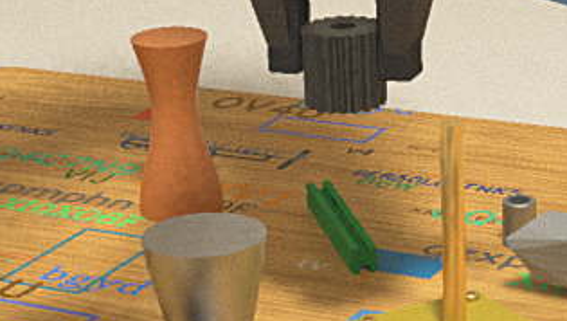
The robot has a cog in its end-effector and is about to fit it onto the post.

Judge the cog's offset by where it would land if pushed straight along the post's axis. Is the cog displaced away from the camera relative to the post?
Yes
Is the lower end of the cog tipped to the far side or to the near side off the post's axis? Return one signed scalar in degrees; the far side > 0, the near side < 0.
0
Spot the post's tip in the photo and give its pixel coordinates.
(451, 122)
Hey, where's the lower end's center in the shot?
(345, 102)
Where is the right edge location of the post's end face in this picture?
(463, 121)
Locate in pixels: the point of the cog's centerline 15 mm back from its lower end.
(343, 45)
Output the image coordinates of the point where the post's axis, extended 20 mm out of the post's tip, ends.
(450, 45)
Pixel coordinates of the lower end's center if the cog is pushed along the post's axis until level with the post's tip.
(346, 116)
